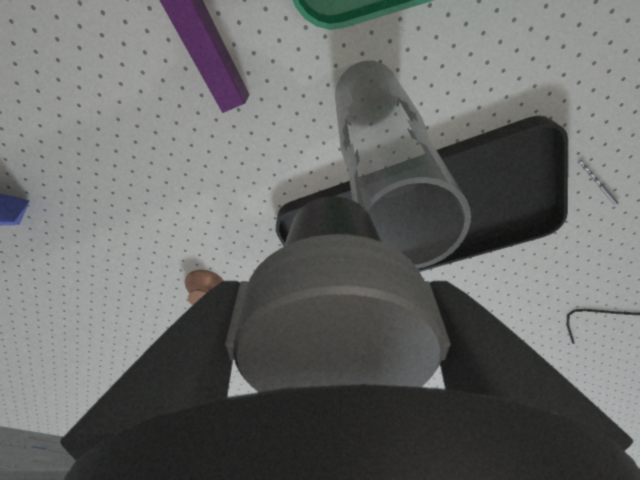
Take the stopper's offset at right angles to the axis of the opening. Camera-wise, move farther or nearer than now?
Farther

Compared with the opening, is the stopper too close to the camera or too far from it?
Too close

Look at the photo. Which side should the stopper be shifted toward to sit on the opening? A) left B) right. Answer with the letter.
B
